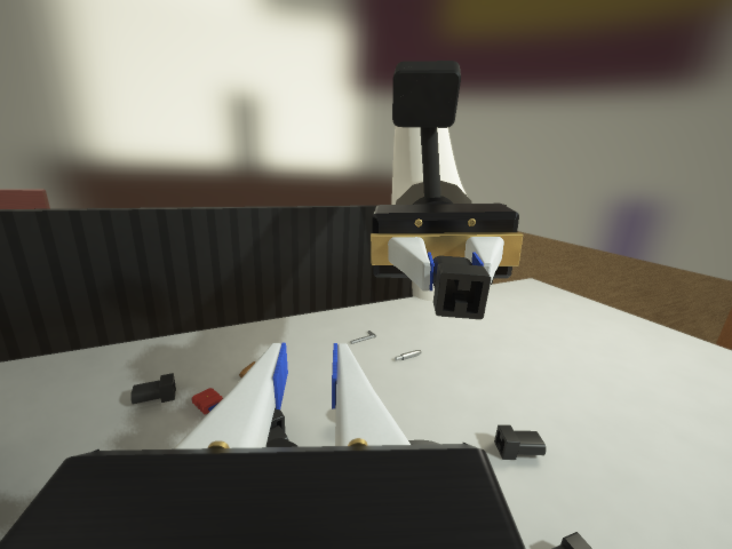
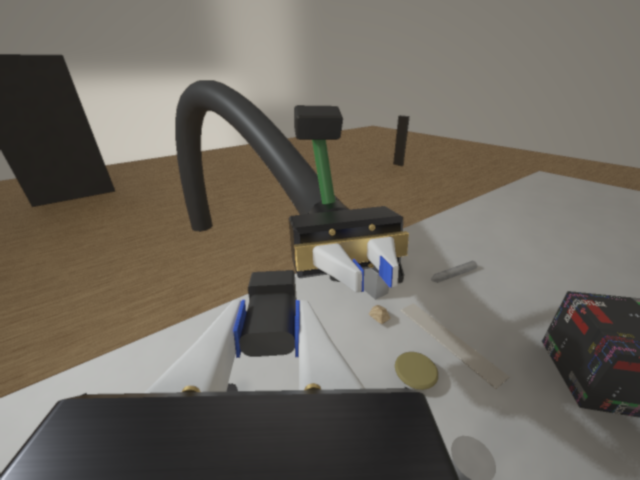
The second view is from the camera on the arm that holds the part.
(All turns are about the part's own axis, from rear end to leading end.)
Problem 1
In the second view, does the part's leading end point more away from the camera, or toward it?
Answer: away

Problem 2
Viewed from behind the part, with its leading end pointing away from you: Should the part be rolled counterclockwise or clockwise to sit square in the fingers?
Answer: clockwise

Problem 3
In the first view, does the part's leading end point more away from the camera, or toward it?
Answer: toward
